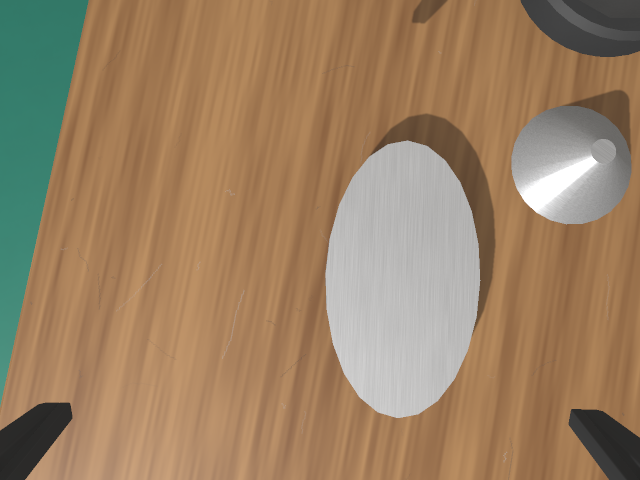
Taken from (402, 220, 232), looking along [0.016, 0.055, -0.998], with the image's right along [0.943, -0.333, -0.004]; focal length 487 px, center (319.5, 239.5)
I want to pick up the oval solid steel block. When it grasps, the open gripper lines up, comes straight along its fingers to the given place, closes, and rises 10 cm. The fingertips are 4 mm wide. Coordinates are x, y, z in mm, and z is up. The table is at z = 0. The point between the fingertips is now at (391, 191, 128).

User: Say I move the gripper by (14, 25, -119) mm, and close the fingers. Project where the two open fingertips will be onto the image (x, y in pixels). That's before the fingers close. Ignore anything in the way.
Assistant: (216, 271) and (445, 274)

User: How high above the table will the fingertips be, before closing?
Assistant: 9 mm

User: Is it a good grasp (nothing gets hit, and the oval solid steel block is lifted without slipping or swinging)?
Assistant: No

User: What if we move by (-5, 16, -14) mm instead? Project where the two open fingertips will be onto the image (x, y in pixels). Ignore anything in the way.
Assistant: (60, 338) and (494, 343)
